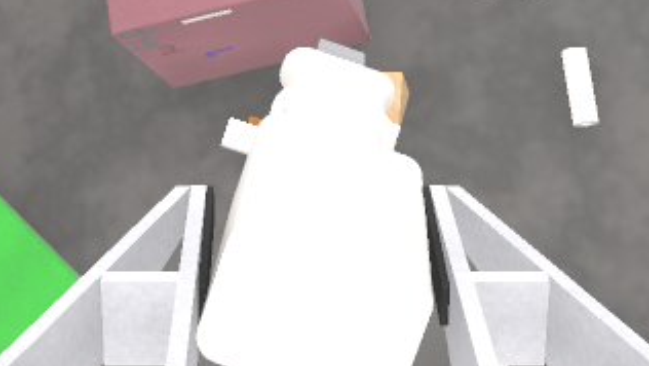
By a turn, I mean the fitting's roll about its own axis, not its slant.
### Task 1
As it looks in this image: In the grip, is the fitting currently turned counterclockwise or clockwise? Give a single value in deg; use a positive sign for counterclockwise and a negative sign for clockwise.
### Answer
-18

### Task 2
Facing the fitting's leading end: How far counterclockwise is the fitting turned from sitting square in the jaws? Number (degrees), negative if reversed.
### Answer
18

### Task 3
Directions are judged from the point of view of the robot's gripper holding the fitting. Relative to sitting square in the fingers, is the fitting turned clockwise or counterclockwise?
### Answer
clockwise

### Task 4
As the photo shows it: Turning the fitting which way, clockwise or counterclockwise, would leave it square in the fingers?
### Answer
counterclockwise
